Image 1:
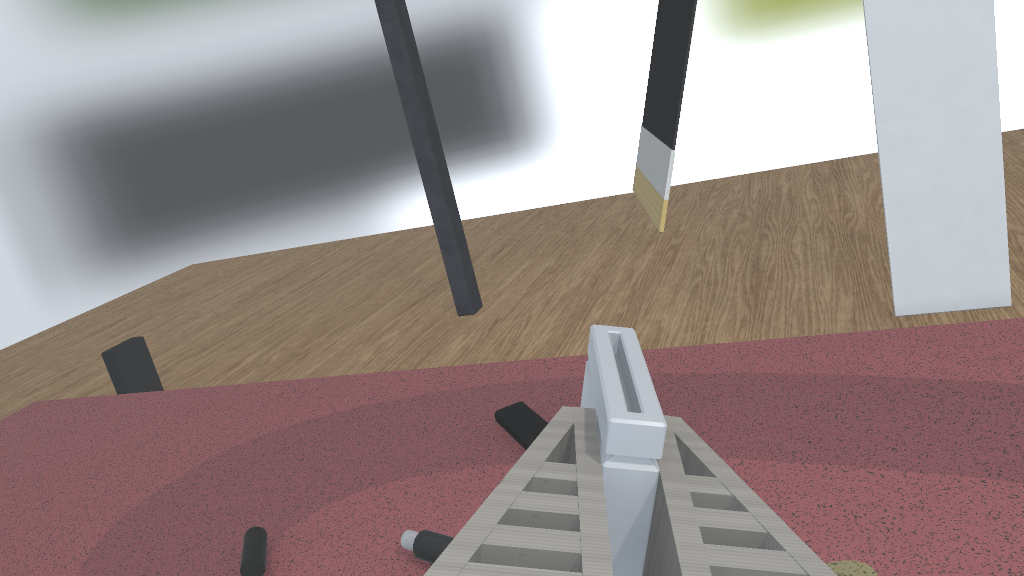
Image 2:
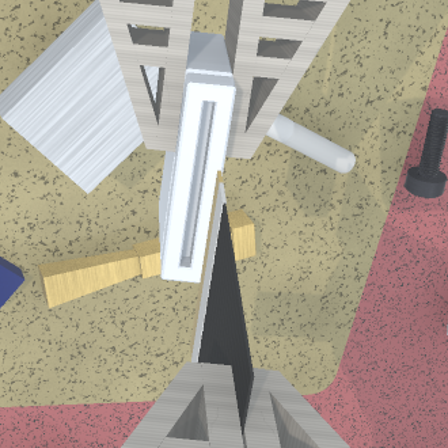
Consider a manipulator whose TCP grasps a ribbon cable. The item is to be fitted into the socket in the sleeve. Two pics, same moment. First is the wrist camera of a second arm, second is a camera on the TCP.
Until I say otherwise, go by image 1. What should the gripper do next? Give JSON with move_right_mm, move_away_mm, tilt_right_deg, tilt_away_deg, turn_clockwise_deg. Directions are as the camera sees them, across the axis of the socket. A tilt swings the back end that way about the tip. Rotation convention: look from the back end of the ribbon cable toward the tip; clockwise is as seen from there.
{"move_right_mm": 0.0, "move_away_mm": 0.0, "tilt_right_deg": 0, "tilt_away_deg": 0, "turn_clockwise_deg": 0}
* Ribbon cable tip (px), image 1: (646, 208)
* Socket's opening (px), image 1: (623, 366)
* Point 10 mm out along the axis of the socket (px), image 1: (632, 303)
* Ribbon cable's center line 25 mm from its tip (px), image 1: (672, 20)
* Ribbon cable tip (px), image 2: (205, 261)
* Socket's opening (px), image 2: (196, 188)
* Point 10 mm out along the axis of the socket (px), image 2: (200, 216)
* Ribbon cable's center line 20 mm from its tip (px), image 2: (213, 339)
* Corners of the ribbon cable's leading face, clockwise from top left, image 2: (216, 174), (220, 175), (194, 341), (190, 340)
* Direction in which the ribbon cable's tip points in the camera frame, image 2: [0.05, -0.44, 0.90]
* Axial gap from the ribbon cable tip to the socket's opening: 24 mm
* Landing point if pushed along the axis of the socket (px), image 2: (196, 188)
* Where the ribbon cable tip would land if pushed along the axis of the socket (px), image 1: (623, 366)
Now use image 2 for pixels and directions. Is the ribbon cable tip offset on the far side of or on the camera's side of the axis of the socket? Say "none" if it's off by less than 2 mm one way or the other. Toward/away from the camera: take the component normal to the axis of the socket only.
none
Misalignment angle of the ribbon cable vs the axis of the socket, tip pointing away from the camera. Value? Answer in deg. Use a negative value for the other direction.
0.0
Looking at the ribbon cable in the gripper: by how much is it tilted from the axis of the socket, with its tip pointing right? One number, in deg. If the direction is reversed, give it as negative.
0.0
